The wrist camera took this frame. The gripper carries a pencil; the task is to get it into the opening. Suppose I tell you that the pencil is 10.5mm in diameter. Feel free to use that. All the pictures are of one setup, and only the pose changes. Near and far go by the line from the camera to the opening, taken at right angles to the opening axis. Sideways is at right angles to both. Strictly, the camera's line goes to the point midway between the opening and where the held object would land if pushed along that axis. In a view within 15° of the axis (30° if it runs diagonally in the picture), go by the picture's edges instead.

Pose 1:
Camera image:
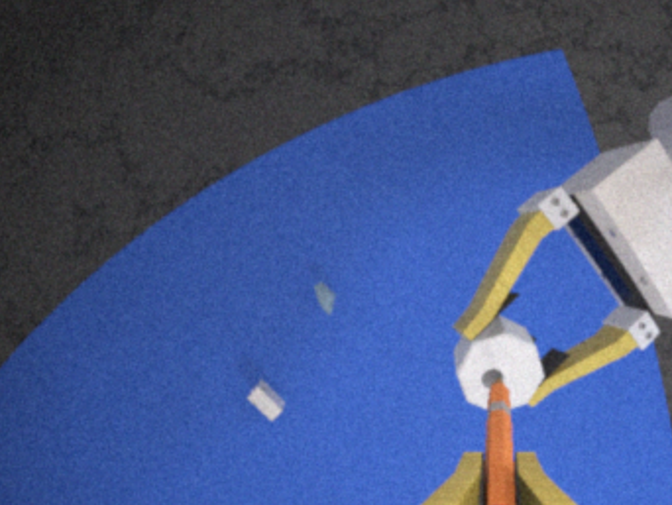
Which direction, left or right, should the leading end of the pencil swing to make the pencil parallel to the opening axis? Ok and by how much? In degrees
left, 6 deg
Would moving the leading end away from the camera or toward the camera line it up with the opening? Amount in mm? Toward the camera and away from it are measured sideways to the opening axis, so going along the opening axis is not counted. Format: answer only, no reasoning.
away, 0.8 mm
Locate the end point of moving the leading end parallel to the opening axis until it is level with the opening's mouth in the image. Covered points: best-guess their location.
(498, 376)

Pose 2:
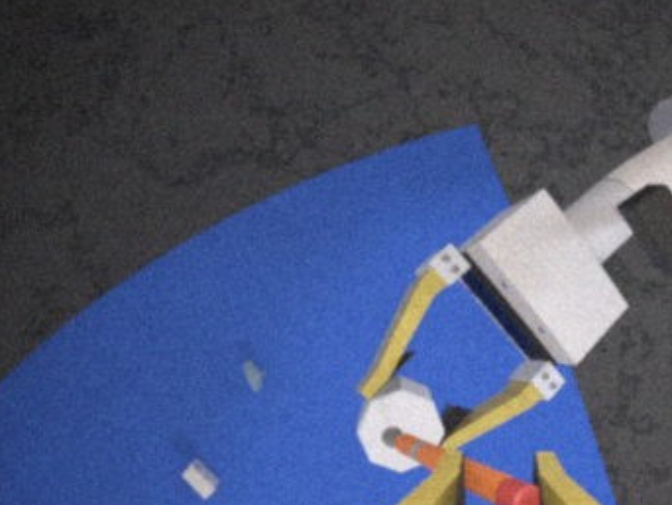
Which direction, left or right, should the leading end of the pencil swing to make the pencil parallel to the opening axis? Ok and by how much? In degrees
right, 17 deg
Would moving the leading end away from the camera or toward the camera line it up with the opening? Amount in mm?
away, 0.6 mm
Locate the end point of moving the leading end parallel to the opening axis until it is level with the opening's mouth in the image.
(392, 436)

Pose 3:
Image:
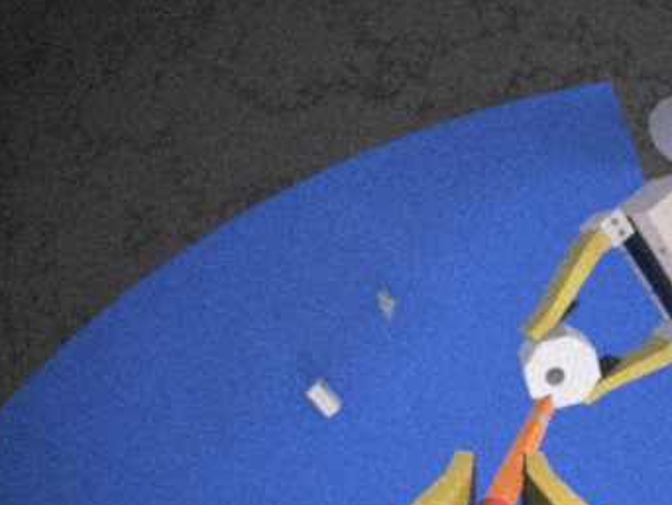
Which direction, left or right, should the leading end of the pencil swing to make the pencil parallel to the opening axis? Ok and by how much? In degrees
left, 14 deg
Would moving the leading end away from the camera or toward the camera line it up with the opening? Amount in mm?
away, 4.7 mm
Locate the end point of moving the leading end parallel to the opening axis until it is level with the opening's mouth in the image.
(542, 373)

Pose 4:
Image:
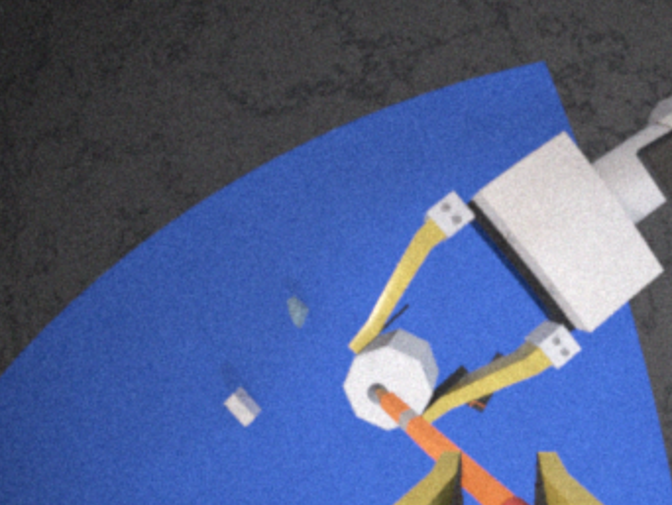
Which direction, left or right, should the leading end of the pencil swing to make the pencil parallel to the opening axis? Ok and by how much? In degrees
right, 29 deg
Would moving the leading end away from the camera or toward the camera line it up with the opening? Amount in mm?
away, 4.1 mm
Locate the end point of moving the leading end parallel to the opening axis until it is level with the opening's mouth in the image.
(377, 385)

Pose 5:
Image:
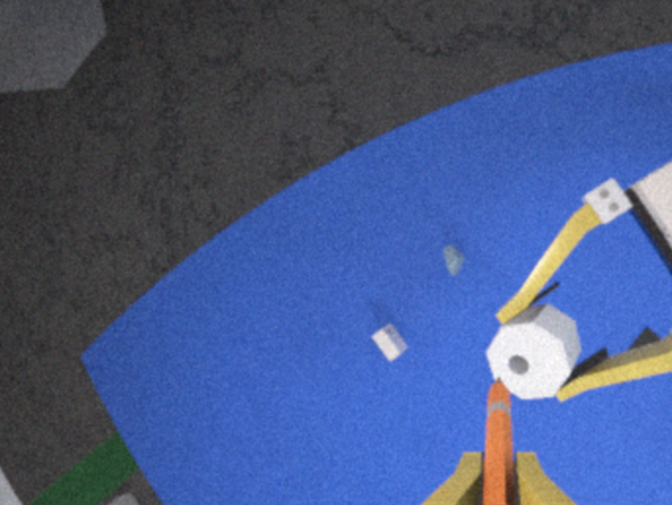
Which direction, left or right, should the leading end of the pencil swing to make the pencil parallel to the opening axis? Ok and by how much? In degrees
right, 13 deg
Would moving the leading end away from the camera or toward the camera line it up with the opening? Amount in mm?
toward, 6.4 mm
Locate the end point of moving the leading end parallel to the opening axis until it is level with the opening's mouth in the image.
(505, 368)

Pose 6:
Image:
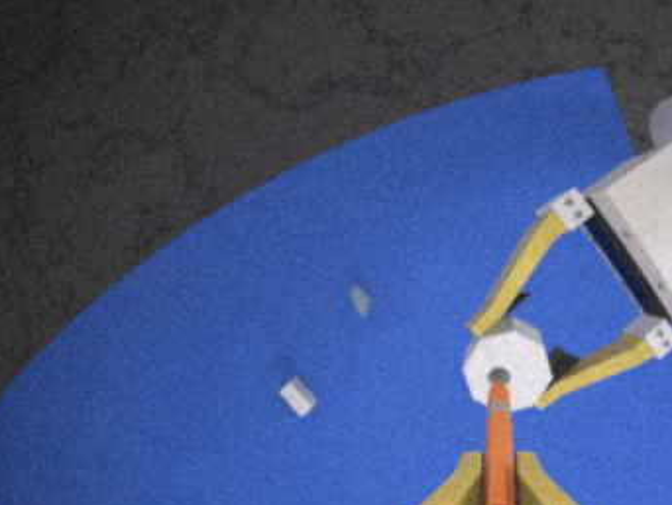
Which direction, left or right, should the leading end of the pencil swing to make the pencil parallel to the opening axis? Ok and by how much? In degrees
0 deg
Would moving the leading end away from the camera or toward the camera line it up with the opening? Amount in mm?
0.0 mm
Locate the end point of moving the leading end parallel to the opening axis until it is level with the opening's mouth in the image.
(498, 377)

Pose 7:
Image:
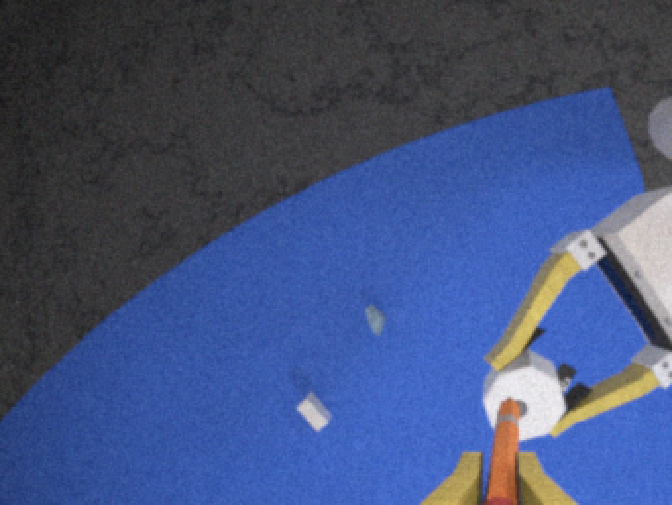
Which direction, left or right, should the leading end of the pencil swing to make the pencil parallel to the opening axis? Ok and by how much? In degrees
left, 2 deg
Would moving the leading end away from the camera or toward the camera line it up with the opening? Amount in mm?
away, 12.1 mm
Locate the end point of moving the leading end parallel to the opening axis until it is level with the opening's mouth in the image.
(509, 389)
